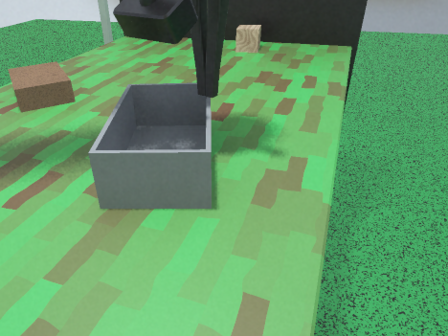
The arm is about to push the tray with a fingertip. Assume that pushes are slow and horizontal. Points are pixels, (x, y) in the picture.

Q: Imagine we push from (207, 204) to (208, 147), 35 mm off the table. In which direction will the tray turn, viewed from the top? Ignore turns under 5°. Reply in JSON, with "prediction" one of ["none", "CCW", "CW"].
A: {"prediction": "CCW"}

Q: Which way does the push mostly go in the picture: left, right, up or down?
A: up
